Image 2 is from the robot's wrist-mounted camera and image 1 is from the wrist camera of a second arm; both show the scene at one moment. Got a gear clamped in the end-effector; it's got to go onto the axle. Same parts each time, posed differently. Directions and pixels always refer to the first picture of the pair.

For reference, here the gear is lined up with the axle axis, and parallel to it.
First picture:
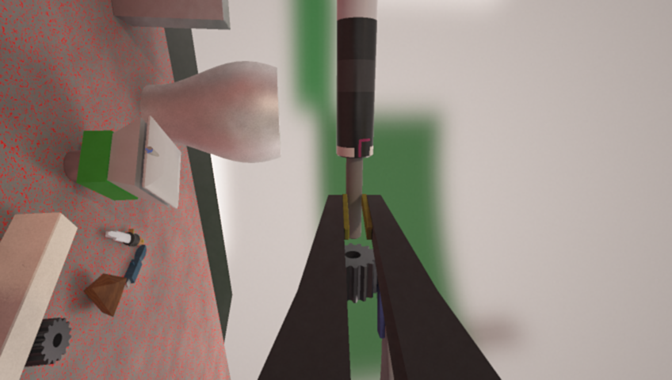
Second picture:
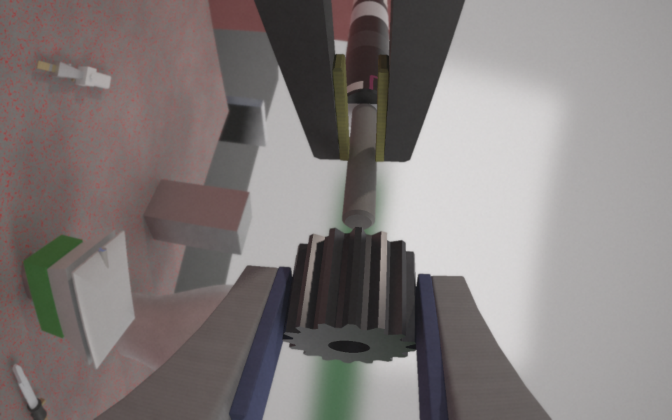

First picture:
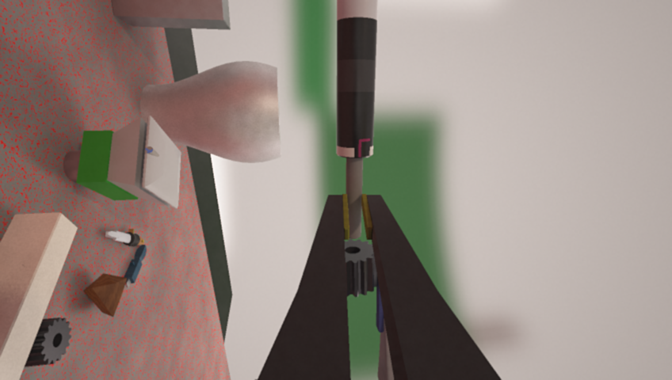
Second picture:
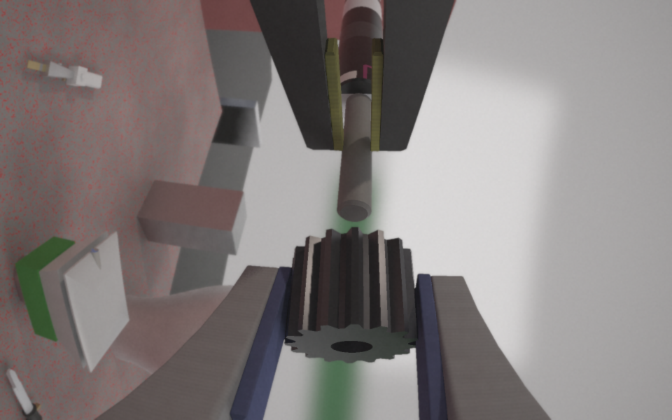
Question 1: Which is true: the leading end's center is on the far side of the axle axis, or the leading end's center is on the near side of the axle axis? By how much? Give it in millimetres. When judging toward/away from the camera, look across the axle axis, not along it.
Far side, 3 mm
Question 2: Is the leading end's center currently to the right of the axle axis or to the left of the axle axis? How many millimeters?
0 mm
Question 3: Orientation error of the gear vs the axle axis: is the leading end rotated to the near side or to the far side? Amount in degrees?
Near side, 0.2 degrees
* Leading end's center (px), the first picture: (352, 250)
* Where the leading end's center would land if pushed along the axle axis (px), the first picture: (352, 232)

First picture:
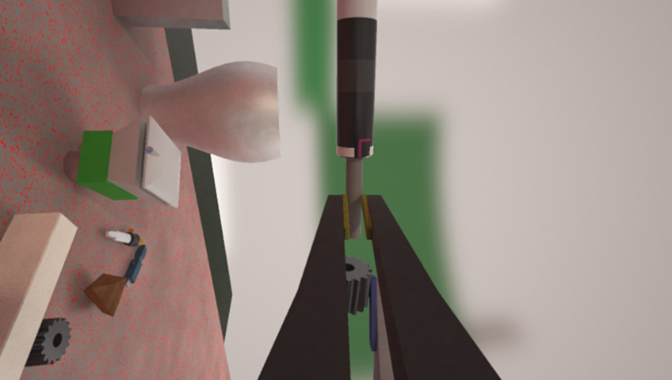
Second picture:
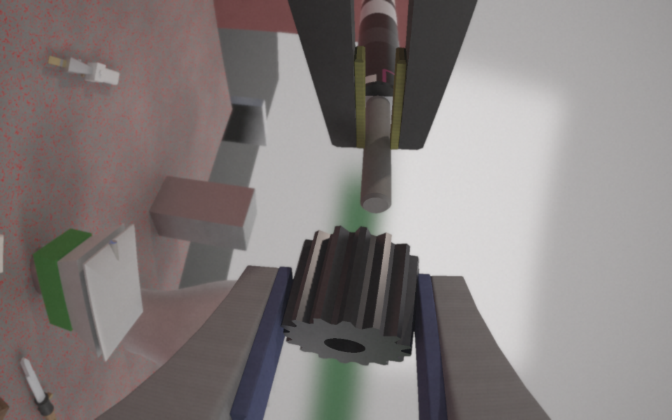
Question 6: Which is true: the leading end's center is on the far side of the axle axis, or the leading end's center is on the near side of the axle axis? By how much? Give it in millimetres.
Near side, 1 mm
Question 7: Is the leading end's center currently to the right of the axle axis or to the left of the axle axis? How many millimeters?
Left, 2 mm
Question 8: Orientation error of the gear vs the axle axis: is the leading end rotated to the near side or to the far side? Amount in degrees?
Far side, 1.6 degrees
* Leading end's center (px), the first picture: (347, 267)
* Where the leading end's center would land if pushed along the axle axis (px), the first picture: (347, 237)

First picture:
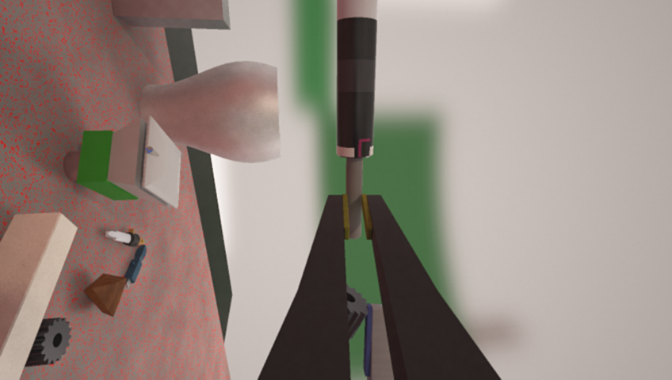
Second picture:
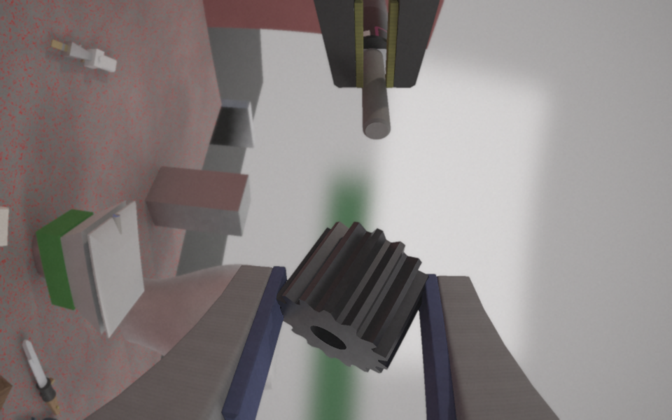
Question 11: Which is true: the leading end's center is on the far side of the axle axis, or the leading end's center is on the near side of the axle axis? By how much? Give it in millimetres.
Far side, 4 mm
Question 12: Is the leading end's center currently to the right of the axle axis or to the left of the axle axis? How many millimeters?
Left, 2 mm
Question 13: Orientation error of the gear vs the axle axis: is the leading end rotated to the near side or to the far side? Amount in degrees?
Far side, 4.6 degrees
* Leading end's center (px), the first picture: (348, 297)
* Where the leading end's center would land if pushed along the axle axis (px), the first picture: (349, 232)

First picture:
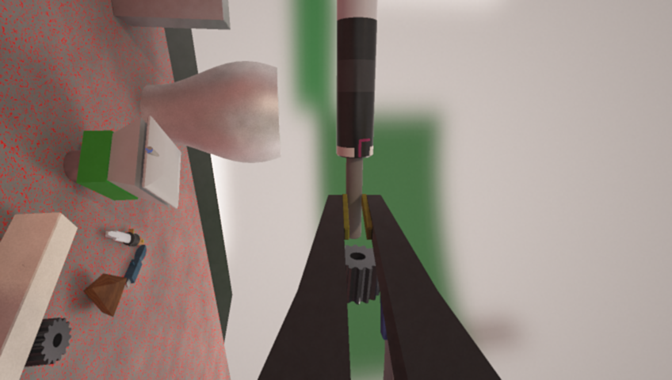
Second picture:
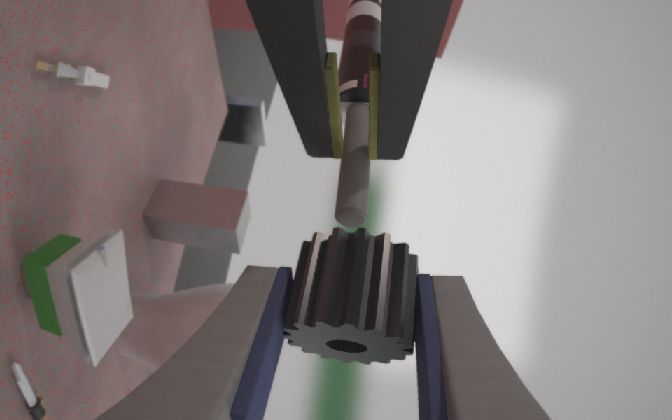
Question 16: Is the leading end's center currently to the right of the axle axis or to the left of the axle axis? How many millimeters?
Right, 2 mm
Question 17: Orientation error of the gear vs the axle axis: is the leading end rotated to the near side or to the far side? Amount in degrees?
Far side, 0.2 degrees
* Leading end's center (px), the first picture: (357, 256)
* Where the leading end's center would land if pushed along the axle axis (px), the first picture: (358, 236)
